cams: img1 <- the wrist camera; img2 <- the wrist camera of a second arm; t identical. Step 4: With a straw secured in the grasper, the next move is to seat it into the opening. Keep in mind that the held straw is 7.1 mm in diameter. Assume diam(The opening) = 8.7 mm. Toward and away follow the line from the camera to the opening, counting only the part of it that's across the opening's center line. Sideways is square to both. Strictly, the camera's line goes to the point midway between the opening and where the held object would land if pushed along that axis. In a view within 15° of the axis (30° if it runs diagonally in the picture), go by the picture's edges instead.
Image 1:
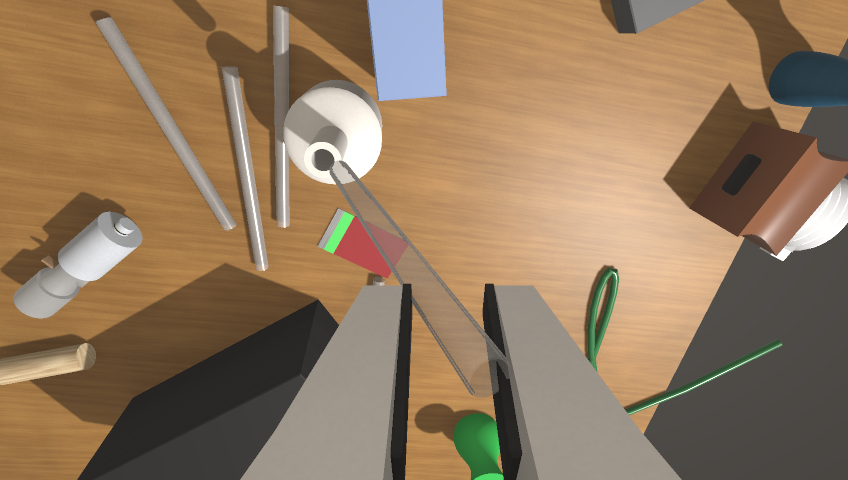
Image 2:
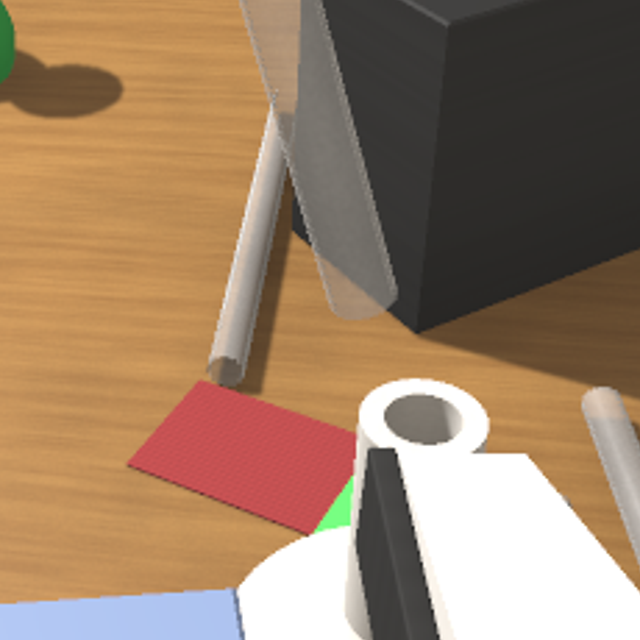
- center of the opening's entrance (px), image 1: x=322, y=160
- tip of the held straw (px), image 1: x=339, y=170
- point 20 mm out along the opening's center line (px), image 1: x=315, y=175
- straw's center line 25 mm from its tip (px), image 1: x=355, y=192
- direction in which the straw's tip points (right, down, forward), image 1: [-0.36, -0.39, 0.84]
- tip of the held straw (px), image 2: x=363, y=297
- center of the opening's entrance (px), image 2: x=423, y=418
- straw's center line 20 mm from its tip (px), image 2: x=318, y=137
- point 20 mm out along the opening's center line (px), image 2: x=440, y=270
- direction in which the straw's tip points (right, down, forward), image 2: [0.31, 0.77, 0.56]
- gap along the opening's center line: 17.5 mm
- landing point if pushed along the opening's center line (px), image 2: x=353, y=425
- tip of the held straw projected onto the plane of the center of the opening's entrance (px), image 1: x=343, y=157
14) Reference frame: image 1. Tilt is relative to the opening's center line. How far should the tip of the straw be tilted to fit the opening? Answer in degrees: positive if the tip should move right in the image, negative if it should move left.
+14°
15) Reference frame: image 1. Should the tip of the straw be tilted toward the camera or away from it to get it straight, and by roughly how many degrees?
Toward the camera, 7°
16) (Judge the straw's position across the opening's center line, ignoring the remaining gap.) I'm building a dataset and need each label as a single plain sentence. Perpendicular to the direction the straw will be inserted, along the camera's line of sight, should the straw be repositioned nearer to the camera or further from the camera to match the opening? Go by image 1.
It should be repositioned further from the camera.
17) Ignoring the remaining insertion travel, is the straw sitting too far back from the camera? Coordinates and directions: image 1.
No.
